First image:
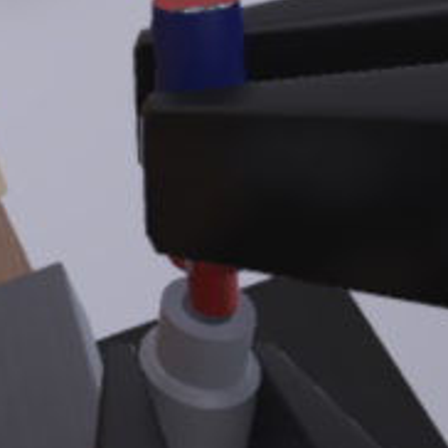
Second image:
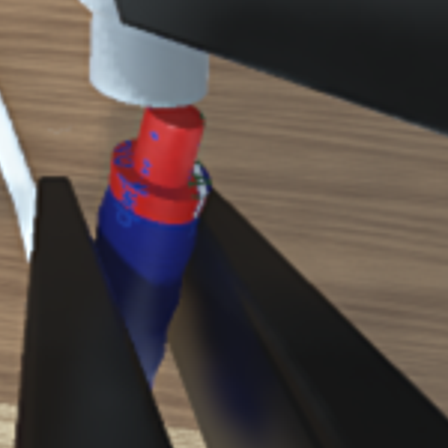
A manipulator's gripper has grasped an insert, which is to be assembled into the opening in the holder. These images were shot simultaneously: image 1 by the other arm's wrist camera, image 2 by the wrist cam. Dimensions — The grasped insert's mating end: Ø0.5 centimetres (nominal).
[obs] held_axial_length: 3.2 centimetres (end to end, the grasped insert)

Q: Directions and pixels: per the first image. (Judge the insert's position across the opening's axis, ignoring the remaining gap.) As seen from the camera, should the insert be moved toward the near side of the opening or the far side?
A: far
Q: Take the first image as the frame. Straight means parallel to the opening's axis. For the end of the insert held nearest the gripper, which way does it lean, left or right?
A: left
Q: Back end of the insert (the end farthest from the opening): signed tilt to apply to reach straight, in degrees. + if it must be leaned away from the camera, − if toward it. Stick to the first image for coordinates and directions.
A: -5°
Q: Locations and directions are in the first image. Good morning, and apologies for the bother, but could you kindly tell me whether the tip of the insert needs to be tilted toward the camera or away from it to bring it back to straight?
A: Away
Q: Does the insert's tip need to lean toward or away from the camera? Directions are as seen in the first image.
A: It needs to lean away from the camera.
